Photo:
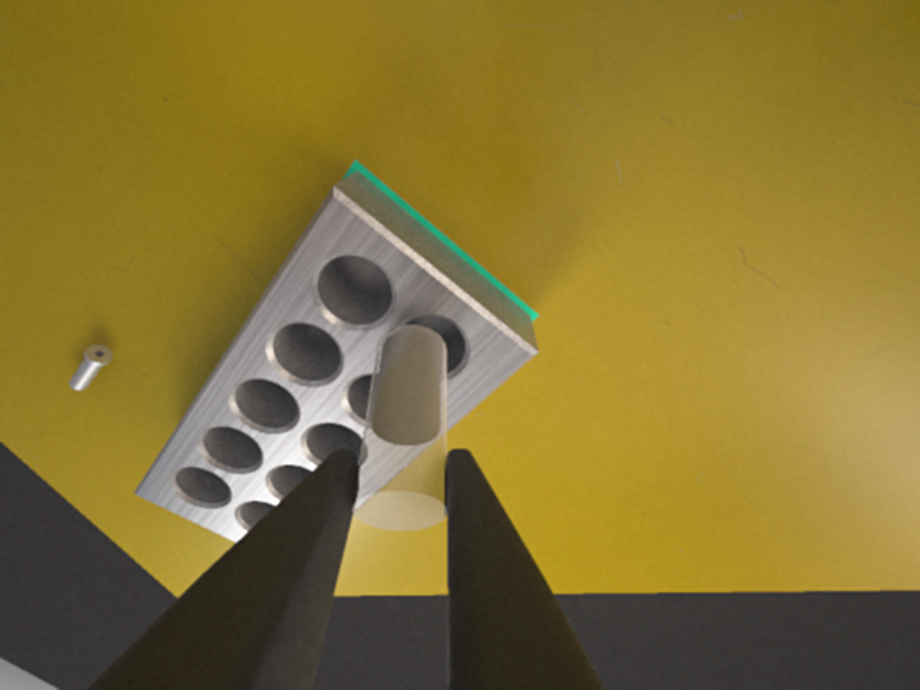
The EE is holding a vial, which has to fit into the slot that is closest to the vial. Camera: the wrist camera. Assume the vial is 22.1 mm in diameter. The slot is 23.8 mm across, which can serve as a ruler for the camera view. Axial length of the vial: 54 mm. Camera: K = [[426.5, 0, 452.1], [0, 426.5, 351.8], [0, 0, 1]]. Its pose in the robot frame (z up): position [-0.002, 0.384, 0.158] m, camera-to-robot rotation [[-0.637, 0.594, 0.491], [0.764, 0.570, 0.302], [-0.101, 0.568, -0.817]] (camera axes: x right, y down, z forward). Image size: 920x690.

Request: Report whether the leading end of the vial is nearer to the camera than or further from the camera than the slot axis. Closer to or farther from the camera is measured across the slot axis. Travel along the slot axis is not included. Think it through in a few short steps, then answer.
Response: Tip at [411, 347], slot at [430, 349]
Gap along the axis ≈ 4.2 mm
Pushed straight in, it lands at [413, 341]
Its miss has a component of 4.7 px nearer to the camera
Scale that way ≈ 2.56 px/mm
Offset = 4.7 / 2.56 = 1.8 mm
Answer: Nearer

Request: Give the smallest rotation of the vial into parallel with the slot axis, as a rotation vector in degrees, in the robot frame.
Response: [12, -9, 1]

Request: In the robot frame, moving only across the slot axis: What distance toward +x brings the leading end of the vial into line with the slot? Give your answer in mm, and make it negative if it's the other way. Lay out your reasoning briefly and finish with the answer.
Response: Move to the right ≈ 6.0 mm, along [-0.45, 0.89, -0.03]
Move further from the camera ≈ 1.8 mm, along [0.89, 0.45, 0.07]
x: 6.0 × -0.45 + 1.8 × 0.89 = -1.1 mm
Answer: -1.1

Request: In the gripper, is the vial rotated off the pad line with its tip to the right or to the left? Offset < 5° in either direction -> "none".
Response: none

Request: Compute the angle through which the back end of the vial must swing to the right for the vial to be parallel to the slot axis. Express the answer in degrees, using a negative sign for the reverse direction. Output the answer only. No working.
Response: -7

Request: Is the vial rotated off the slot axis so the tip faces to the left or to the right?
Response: Left

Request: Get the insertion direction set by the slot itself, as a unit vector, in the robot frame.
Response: [0.07, 0.00, -1.00]

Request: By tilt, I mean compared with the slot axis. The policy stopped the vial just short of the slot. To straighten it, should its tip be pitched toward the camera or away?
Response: Its tip should be pitched away from the camera.

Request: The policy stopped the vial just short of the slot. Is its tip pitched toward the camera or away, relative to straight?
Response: Its tip is pitched toward the camera.

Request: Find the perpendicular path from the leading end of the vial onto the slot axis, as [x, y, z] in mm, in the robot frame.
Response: [-1.1, 6.2, -0.1]
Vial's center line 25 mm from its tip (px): [407, 410]
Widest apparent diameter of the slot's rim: 71 px
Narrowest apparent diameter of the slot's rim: 60 px
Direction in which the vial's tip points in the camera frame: [-0.01, -0.72, 0.69]
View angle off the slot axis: 32°
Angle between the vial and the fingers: 27°
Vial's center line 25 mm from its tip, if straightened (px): [399, 394]
